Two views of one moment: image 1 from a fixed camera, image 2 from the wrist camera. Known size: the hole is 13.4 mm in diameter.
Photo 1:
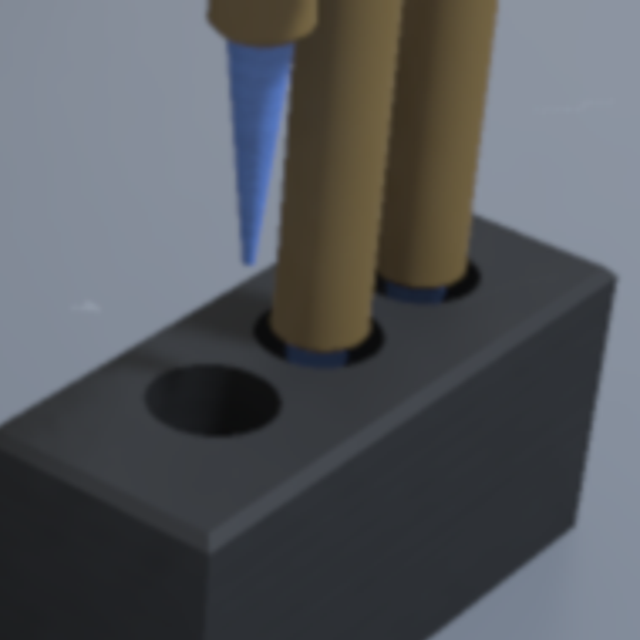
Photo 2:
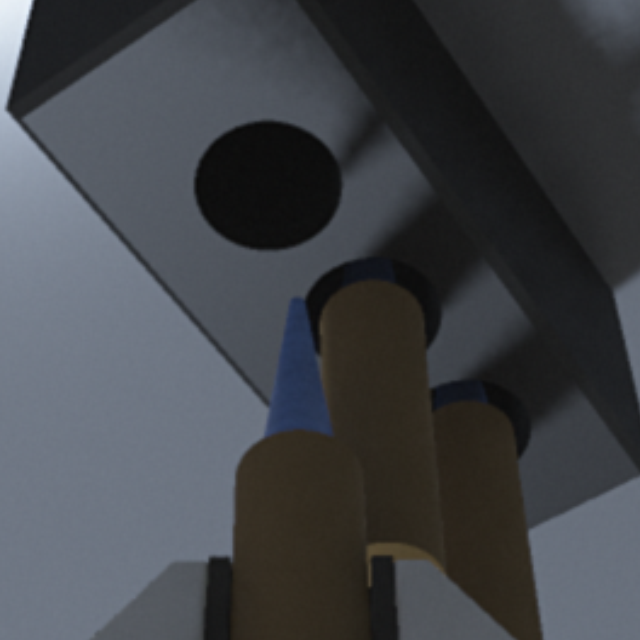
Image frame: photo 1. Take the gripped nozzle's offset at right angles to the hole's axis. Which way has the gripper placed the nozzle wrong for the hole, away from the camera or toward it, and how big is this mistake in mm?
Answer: Away from the camera, 3.6 mm.

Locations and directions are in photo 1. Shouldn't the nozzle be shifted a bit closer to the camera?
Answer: Yes

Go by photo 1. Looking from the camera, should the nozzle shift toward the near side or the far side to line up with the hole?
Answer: Near side

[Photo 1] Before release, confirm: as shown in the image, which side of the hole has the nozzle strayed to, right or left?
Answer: Right

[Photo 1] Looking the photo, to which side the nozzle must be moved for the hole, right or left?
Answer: Left

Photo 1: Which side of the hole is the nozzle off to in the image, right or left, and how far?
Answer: Right, 2.5 mm
